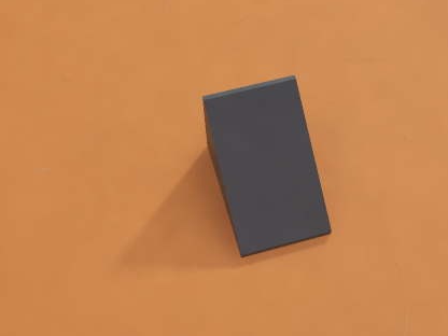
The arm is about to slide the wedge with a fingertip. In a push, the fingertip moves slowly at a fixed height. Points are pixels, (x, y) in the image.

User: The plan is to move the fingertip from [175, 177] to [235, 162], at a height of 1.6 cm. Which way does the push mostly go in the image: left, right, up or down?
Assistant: right

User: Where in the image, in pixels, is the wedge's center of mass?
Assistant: [261, 157]

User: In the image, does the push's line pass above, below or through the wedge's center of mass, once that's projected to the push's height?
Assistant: Through it

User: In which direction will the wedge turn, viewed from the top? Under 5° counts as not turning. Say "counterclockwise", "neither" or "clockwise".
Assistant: neither
